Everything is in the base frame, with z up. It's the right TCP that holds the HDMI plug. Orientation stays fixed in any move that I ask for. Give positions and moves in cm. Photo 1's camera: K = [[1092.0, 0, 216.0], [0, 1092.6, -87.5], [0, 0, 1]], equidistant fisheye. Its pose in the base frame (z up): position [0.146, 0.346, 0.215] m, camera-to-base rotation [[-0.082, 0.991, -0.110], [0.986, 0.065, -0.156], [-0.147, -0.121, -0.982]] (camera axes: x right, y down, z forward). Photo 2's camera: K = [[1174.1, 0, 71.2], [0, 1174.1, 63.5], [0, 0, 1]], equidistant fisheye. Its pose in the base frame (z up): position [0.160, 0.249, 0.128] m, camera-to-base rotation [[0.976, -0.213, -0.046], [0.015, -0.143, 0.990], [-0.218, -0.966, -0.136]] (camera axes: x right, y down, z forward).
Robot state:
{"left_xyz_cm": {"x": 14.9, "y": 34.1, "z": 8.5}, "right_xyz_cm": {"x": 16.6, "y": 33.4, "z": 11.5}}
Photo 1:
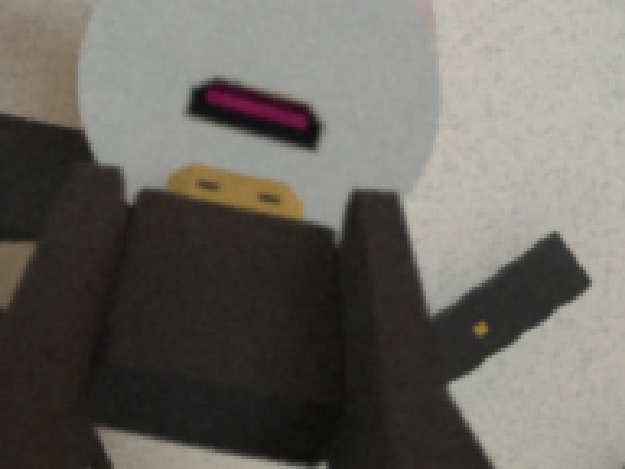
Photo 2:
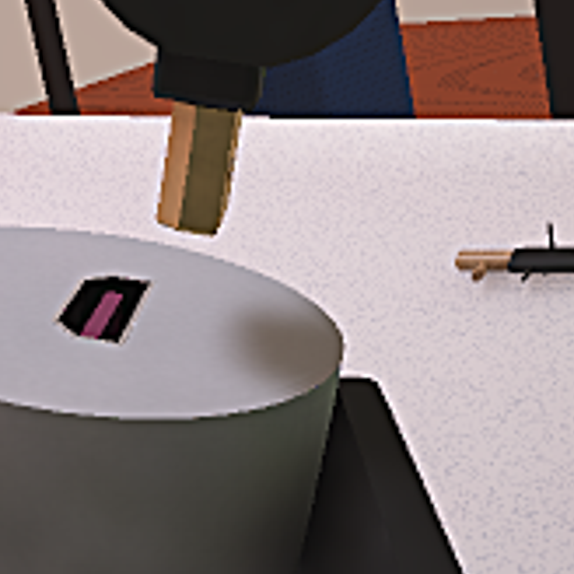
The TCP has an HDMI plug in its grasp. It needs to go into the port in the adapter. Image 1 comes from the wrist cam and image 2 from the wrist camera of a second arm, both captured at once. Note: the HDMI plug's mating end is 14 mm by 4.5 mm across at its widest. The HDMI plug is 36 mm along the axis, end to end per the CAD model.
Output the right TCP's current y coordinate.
33.4 cm
